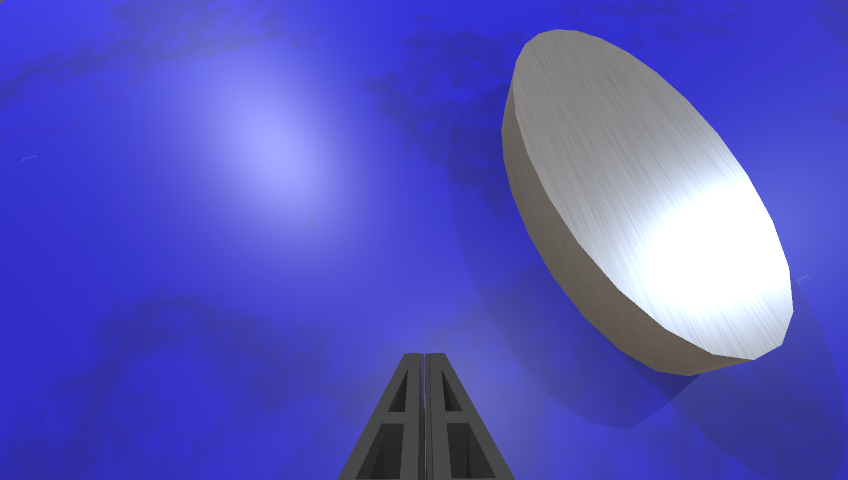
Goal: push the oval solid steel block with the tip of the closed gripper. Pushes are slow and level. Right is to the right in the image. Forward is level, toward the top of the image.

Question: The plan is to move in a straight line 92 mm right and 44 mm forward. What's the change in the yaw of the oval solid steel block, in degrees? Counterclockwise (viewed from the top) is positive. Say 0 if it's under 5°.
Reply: 26
